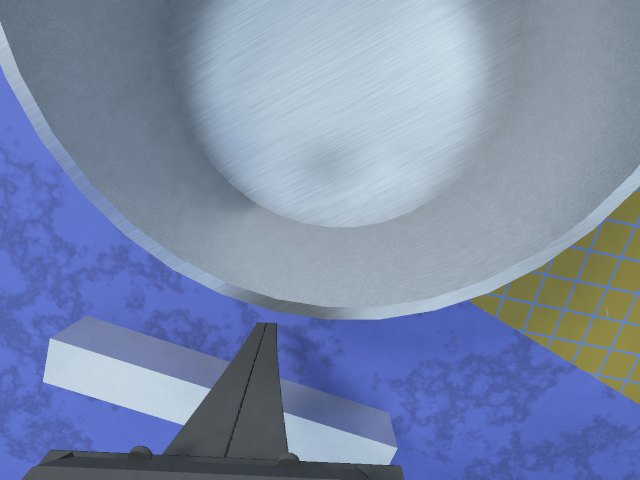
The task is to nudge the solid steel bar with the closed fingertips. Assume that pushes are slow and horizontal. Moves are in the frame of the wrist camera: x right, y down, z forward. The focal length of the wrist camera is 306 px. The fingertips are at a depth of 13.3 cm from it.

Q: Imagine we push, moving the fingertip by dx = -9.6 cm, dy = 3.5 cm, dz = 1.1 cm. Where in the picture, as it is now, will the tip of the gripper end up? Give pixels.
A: (67, 394)

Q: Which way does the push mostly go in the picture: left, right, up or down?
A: left

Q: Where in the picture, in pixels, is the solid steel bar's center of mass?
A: (229, 398)

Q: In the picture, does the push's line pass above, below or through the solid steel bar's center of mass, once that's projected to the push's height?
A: Above it

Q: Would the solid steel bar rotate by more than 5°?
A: Yes.
